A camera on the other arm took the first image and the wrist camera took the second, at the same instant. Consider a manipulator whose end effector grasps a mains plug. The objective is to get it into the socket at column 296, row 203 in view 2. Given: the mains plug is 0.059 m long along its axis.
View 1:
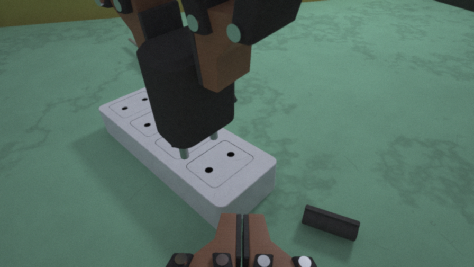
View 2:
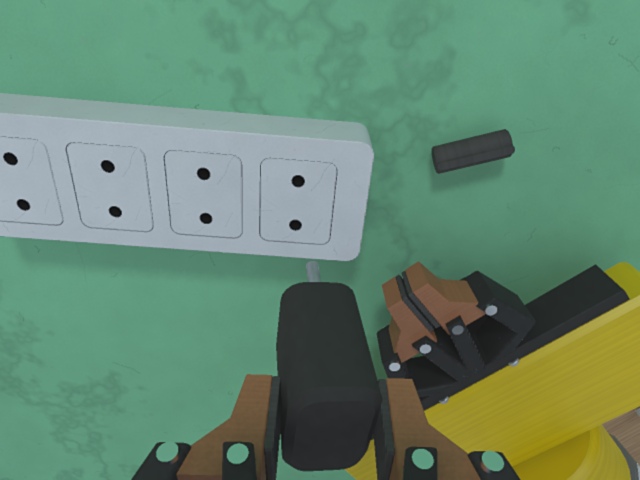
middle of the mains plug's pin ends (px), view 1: [199, 147]
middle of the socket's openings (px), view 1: [220, 161]
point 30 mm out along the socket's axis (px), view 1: [216, 123]
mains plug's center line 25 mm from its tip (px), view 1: [195, 110]
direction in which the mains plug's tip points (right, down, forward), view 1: [-0.02, 0.70, 0.72]
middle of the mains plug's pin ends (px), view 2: [308, 286]
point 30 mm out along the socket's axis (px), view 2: [292, 244]
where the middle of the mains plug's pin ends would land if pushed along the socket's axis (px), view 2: [310, 244]
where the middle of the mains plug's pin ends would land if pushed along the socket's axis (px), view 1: [205, 183]

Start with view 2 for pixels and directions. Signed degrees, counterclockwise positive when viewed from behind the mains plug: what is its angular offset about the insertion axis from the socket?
-2

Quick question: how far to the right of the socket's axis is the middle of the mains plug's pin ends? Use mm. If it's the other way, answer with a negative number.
7

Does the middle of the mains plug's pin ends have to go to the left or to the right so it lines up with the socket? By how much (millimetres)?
7 mm left

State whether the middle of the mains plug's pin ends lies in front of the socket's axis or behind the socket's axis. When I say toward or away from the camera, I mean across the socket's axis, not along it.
behind

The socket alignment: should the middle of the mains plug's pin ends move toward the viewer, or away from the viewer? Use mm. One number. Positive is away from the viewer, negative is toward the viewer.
-18

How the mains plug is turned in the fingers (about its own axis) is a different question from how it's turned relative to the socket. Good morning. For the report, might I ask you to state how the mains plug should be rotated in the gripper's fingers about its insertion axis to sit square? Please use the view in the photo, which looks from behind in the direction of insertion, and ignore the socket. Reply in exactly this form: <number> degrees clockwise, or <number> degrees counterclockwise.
5 degrees counterclockwise

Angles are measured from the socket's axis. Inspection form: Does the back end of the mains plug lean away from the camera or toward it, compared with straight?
The back end leans 4° away from the camera.

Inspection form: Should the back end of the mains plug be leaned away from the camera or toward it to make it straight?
The back end should be leaned 4° toward the camera.
